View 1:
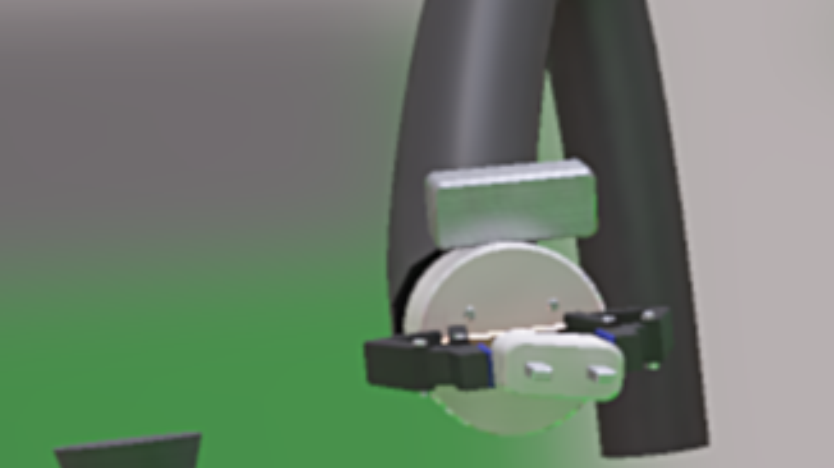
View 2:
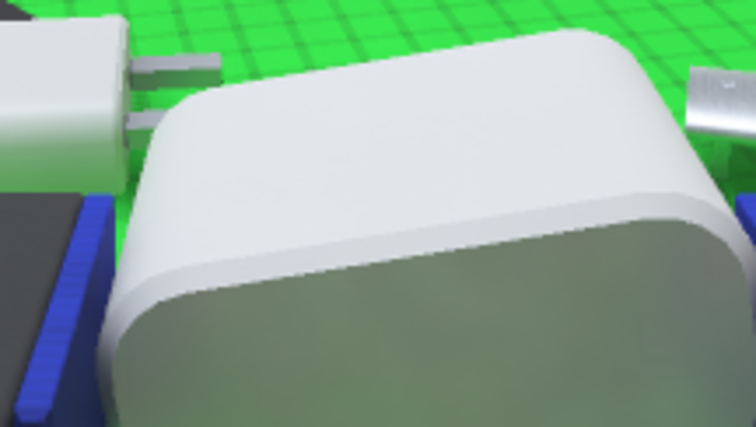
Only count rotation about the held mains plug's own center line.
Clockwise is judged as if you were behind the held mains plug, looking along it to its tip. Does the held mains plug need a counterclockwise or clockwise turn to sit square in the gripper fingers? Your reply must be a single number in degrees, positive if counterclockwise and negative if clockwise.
-10.0

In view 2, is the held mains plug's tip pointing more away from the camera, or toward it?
away
